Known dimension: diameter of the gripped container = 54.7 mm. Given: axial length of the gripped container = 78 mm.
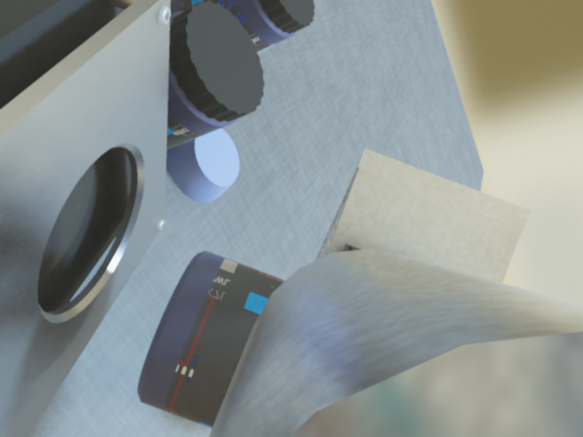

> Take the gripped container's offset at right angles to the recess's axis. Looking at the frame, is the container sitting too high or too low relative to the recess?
Too low
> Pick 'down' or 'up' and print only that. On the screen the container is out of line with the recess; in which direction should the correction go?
up
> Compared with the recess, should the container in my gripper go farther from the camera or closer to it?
It should go closer to the camera.
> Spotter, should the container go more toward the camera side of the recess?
Yes
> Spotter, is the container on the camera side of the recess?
No
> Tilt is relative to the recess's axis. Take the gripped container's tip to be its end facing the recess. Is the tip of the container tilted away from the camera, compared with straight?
No
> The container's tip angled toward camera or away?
toward
